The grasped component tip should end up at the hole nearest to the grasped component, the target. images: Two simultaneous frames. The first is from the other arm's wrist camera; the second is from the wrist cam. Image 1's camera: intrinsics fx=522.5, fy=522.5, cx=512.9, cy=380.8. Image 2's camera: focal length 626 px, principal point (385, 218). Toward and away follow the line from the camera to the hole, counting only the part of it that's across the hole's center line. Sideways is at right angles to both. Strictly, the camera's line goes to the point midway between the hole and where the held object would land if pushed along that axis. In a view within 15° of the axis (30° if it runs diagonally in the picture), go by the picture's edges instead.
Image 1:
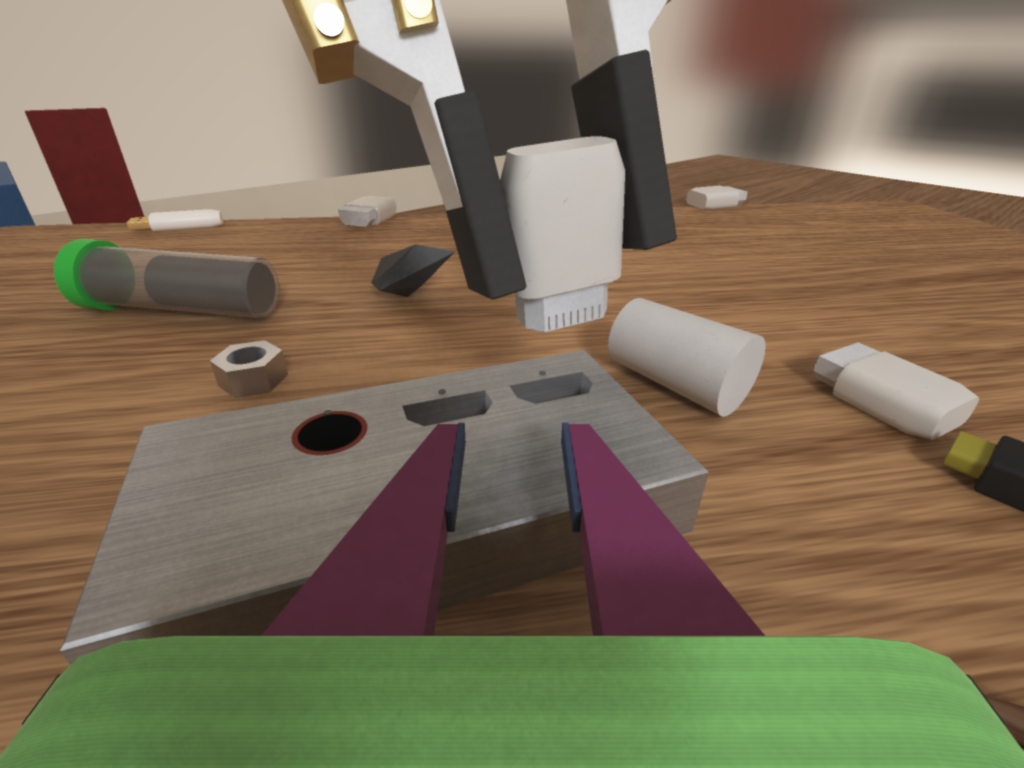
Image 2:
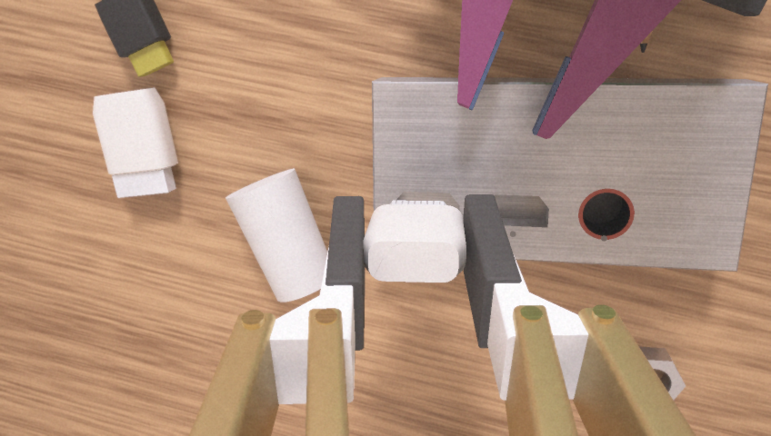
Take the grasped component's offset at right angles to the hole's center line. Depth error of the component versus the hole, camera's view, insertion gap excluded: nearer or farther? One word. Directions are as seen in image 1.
nearer
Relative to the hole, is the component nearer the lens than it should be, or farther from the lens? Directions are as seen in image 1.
Nearer
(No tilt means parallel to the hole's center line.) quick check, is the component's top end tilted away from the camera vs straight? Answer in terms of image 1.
no
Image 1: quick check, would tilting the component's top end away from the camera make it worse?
no
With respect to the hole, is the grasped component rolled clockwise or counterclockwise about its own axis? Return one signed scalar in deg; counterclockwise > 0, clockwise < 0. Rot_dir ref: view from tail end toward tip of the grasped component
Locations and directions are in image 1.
0
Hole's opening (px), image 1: (554, 388)
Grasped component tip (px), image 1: (565, 317)
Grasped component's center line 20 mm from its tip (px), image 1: (563, 237)
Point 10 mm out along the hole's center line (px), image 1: (556, 356)
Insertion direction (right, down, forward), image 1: [-0.01, 0.85, 0.53]
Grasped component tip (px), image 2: (418, 216)
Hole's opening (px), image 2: (426, 207)
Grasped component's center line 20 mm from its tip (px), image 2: (415, 237)
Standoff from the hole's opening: 23 mm
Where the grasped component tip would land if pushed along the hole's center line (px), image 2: (426, 197)
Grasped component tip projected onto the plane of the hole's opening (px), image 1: (559, 395)
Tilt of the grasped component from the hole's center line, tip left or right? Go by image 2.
Left
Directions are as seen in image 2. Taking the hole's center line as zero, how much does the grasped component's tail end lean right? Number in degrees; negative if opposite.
5
